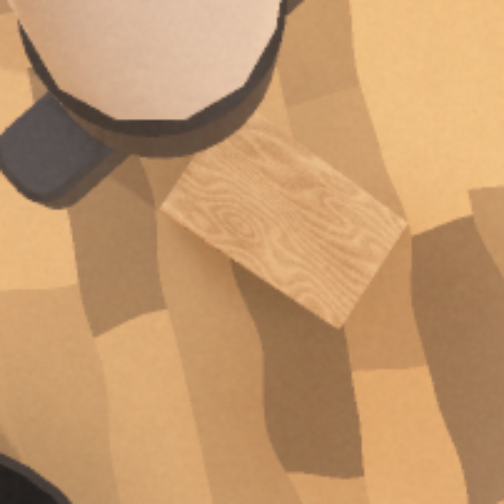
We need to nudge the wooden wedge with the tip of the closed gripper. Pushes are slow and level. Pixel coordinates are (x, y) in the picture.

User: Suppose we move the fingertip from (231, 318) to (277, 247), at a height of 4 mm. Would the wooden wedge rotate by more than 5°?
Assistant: Yes
